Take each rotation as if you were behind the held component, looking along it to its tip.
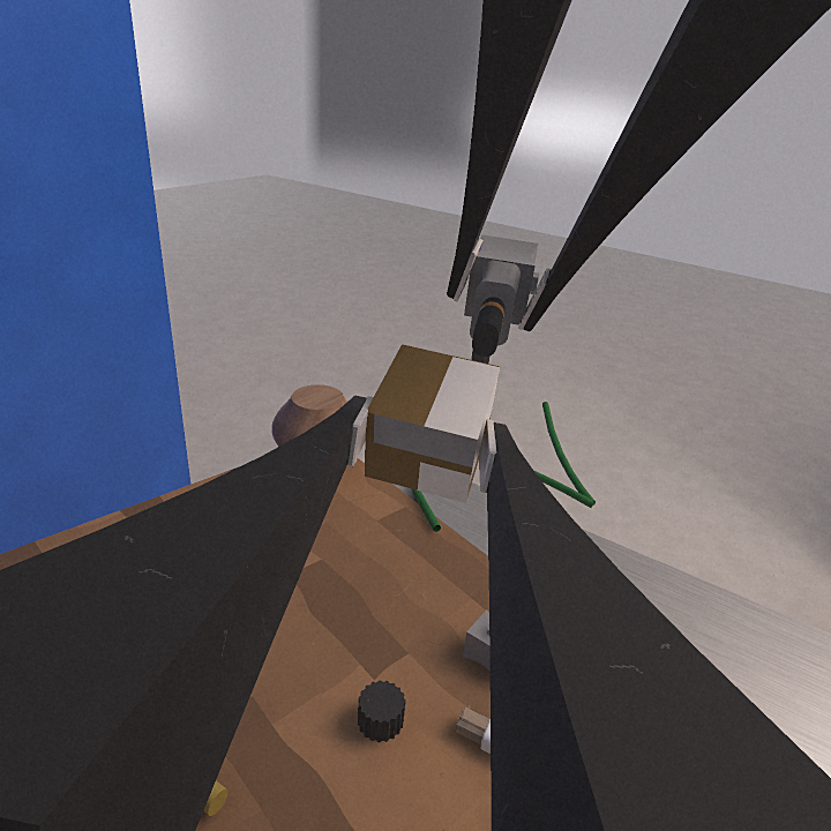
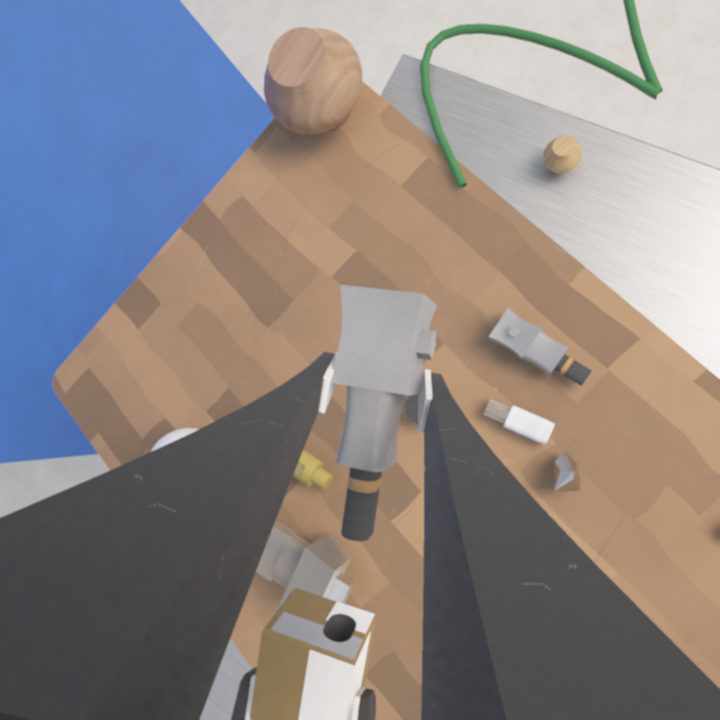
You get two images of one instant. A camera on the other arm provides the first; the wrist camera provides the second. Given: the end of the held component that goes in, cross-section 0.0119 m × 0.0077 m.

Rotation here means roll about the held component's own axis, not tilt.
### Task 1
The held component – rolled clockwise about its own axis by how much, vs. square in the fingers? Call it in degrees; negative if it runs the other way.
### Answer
13.6

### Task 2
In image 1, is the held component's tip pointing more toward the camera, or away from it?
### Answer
toward

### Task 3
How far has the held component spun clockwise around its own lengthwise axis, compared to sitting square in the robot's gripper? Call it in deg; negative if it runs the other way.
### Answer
13.6
